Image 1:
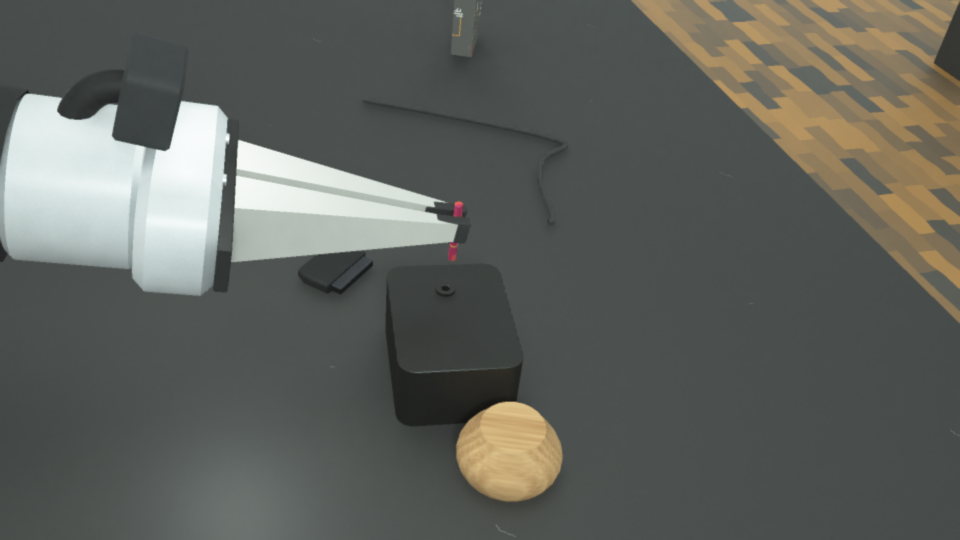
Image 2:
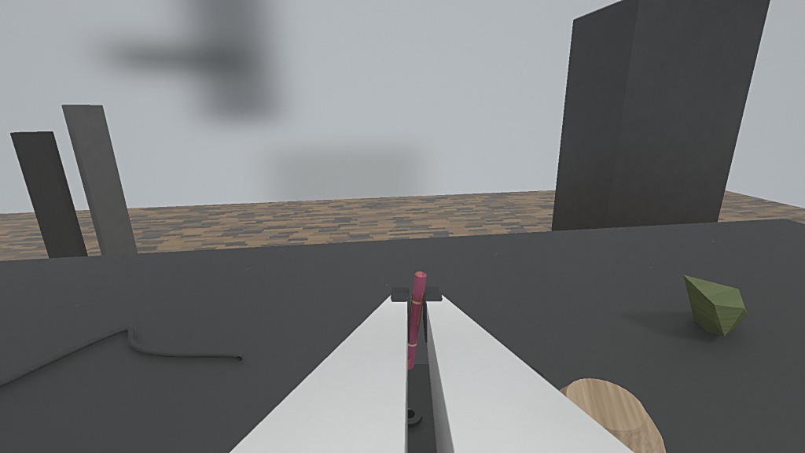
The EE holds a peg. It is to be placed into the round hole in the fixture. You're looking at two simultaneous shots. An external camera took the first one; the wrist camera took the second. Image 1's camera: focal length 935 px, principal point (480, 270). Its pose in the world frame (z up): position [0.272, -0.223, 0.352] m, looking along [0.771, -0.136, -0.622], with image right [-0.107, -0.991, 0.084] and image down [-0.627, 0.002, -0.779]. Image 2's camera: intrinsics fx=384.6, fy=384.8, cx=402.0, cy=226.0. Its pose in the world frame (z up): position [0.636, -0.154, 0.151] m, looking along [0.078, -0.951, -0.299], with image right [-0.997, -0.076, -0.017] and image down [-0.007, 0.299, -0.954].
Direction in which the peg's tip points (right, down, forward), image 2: [-0.12, 0.95, 0.29]
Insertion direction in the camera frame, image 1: [-0.08, 0.78, 0.62]
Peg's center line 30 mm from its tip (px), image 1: (457, 215)
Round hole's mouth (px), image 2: (408, 413)
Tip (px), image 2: (407, 367)
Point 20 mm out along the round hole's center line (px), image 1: (447, 257)
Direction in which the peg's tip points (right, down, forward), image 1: [-0.12, 0.69, 0.71]
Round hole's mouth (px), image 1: (445, 287)
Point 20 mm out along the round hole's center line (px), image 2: (408, 368)
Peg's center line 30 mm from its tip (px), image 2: (418, 293)
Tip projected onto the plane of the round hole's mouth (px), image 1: (449, 287)
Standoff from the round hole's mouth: 19.2 mm
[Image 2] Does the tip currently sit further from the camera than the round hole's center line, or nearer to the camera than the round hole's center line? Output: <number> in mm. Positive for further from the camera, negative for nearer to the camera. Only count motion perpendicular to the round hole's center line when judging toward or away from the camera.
2.1
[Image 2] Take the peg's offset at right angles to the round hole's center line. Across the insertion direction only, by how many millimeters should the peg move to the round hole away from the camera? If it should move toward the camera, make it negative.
-2.1 mm
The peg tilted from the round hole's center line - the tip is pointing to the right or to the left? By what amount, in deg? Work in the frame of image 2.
Left, 8°
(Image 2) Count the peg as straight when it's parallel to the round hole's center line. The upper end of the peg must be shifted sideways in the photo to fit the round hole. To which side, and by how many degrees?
Left, 8°
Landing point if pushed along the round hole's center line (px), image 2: (408, 409)
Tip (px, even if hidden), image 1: (451, 258)
